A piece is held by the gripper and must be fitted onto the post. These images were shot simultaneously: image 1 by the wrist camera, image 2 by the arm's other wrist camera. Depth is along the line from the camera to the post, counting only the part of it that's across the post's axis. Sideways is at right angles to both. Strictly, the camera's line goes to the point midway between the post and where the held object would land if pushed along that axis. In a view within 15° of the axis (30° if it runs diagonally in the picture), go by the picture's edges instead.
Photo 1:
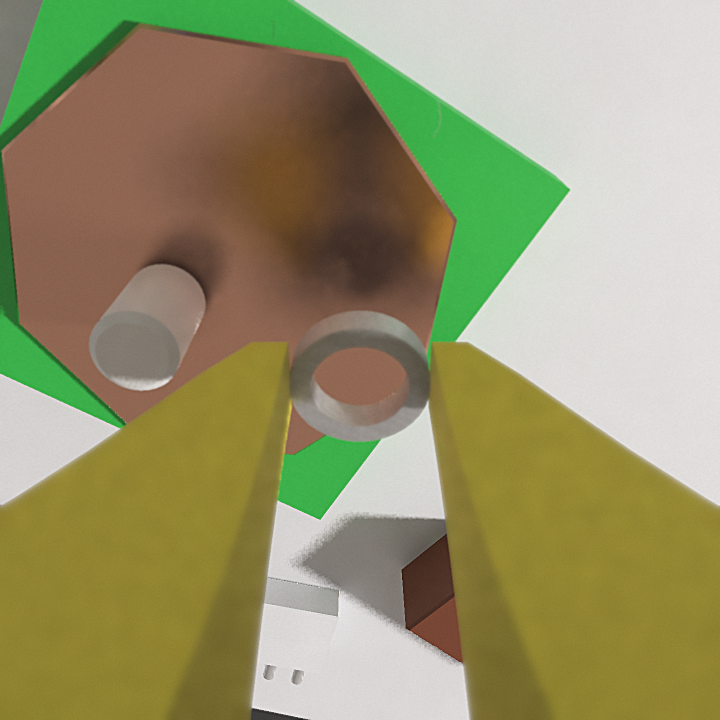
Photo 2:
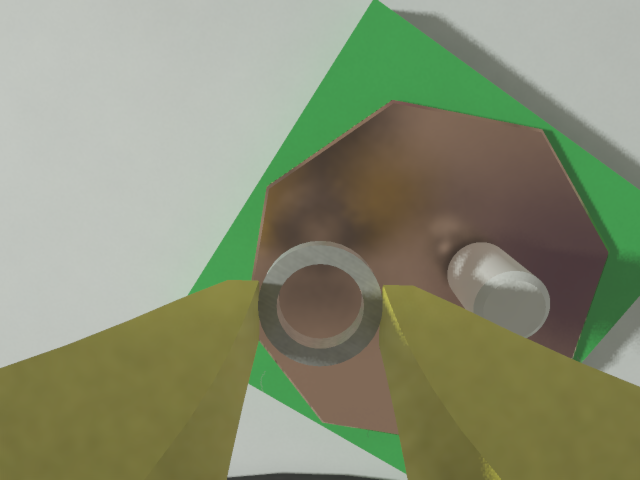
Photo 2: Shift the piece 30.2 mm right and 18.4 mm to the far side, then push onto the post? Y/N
No. Tilt the piece's back end 2.8° left and 5.5° to the far side, pivoting on its leading end. Then make that move, and guide it straight on.
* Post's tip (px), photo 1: [132, 356]
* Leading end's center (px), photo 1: [359, 368]
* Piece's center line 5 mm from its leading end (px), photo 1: [360, 387]
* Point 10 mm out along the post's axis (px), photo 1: [111, 389]
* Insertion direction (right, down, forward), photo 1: [0.00, -0.48, 0.88]
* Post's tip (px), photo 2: [514, 310]
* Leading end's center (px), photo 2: [320, 298]
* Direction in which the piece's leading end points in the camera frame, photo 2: [0.00, -0.15, 0.99]
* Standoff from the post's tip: 1.2 mm
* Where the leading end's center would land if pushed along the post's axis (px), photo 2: [320, 296]
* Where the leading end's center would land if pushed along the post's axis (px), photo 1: [359, 364]

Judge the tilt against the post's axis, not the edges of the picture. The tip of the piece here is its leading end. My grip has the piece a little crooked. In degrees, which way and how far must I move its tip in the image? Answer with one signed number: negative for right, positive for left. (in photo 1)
-2.2°
